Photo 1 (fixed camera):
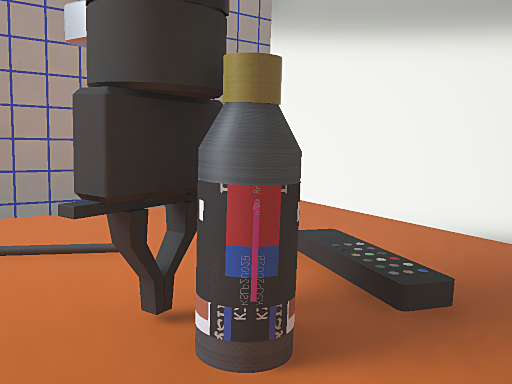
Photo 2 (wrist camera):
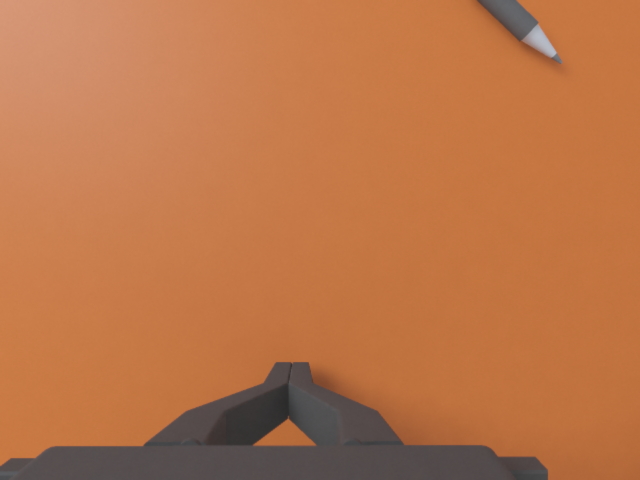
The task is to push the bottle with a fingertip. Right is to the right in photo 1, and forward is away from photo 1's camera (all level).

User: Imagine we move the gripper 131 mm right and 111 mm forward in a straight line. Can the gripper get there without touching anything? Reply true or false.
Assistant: false
